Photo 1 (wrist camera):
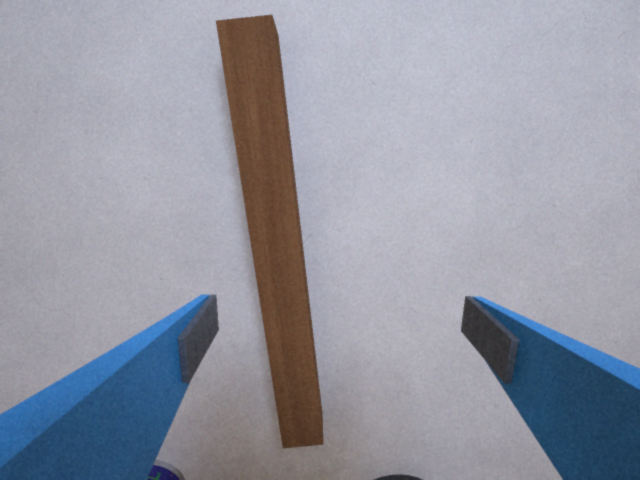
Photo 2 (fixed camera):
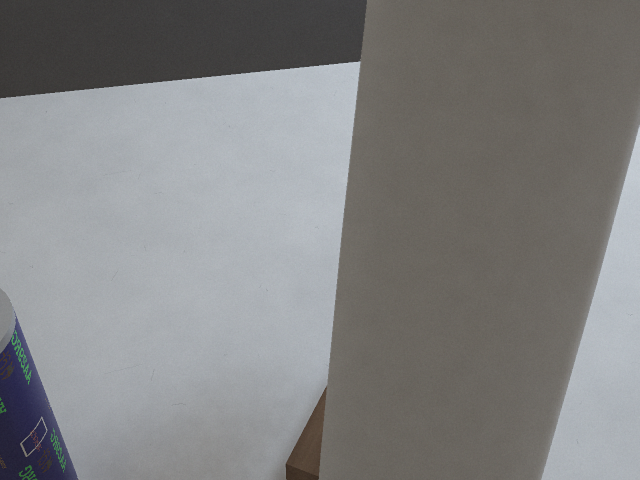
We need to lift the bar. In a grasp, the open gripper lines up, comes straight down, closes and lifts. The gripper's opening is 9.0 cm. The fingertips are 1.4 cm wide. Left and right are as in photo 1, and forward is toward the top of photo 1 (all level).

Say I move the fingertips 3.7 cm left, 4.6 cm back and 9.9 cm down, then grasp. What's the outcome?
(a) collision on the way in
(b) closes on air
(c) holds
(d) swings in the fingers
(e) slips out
c

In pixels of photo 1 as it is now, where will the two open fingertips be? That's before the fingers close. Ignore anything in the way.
(209, 306) and (339, 307)
